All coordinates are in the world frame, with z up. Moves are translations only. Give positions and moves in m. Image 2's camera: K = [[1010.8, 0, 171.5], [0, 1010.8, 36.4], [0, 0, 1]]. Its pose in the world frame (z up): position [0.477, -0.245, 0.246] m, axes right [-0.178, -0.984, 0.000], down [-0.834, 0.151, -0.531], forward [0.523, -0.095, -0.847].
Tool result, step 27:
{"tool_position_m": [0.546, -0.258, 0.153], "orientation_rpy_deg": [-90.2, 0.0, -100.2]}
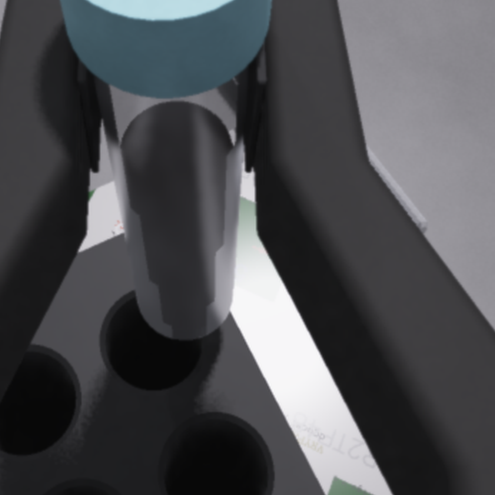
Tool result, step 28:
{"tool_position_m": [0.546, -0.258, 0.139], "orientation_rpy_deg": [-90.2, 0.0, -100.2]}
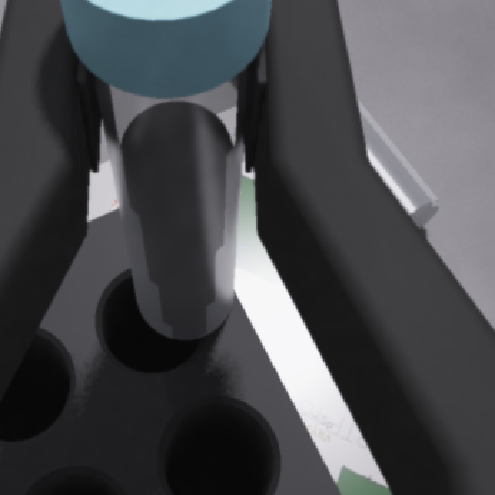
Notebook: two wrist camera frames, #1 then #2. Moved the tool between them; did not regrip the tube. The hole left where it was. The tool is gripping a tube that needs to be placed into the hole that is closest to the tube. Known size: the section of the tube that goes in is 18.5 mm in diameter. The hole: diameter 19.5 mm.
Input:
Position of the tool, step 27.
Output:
[0.546, -0.258, 0.153]
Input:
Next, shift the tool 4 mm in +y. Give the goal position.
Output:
[0.546, -0.254, 0.139]
